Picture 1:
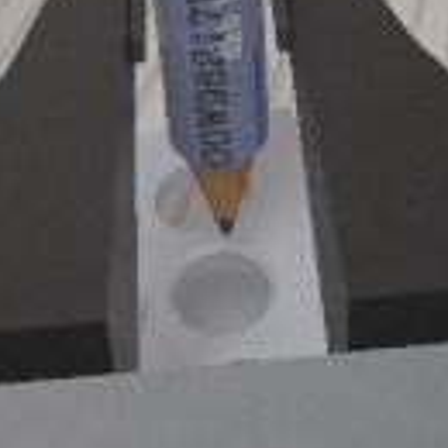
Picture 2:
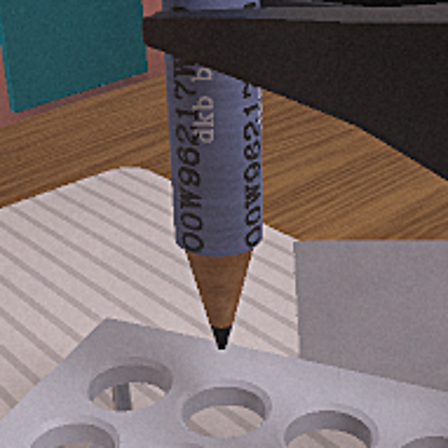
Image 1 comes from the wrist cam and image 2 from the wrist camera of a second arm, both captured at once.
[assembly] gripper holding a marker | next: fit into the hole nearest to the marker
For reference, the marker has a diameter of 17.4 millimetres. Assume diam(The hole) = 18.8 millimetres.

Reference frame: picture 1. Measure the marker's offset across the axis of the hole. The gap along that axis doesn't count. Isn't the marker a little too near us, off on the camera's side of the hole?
No
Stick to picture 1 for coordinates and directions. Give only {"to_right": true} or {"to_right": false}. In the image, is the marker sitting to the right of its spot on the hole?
{"to_right": true}
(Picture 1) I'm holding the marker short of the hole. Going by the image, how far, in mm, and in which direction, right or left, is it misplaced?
2.3 mm, right
